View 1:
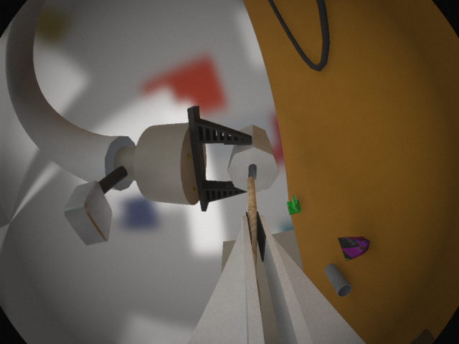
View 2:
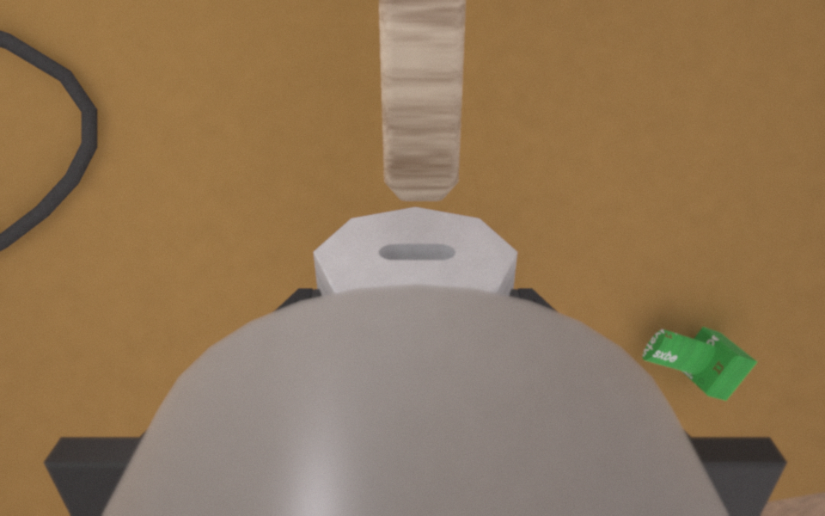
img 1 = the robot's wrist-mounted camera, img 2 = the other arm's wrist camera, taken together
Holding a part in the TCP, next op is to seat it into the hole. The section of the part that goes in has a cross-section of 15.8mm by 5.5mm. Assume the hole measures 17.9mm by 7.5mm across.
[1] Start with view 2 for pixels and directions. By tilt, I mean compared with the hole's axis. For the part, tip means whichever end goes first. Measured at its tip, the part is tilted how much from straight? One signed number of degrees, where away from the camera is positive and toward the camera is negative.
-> -2°

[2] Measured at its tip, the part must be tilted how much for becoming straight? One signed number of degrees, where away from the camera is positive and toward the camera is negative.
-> +2°

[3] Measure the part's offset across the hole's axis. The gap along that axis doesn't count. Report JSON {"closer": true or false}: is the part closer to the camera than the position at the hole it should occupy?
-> {"closer": true}

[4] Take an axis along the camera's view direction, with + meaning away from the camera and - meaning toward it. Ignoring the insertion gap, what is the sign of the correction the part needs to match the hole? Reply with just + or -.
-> +

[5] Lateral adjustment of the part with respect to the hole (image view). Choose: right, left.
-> Left

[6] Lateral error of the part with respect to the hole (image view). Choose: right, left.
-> Right
